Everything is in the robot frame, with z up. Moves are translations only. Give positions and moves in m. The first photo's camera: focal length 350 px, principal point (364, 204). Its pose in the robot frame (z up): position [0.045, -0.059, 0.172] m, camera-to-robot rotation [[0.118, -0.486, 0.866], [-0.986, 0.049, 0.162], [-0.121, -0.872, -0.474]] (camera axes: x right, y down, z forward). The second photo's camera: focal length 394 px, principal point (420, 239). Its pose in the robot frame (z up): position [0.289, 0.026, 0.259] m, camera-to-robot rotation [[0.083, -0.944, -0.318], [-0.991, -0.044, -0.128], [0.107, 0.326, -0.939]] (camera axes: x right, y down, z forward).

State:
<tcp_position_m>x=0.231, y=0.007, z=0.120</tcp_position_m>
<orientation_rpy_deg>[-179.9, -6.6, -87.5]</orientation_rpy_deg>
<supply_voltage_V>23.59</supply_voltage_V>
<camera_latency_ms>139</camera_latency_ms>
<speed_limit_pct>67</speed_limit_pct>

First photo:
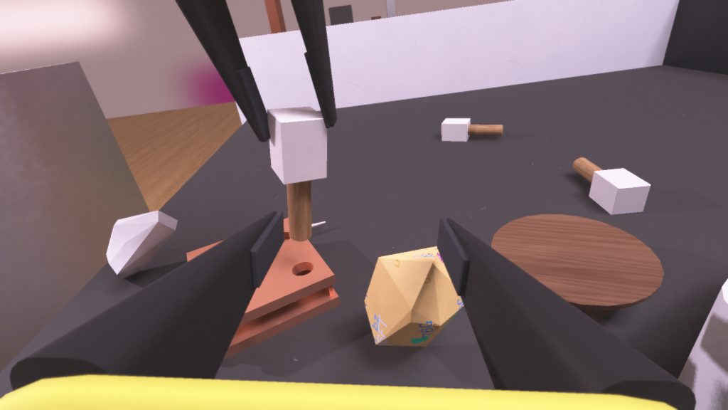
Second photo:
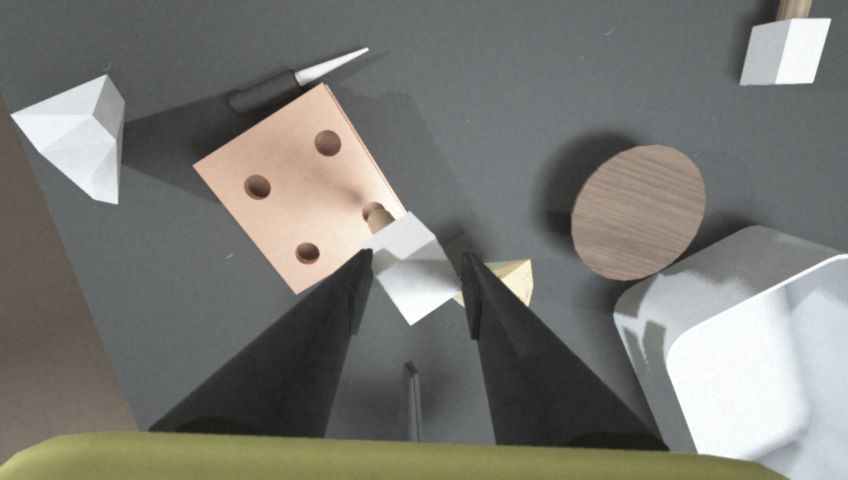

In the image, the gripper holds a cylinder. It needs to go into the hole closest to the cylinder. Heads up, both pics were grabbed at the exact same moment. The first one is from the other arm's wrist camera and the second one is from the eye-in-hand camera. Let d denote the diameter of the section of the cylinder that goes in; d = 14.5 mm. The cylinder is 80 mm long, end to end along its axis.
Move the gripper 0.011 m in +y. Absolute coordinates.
x=0.231, y=0.018, z=0.120

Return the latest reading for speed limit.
67%
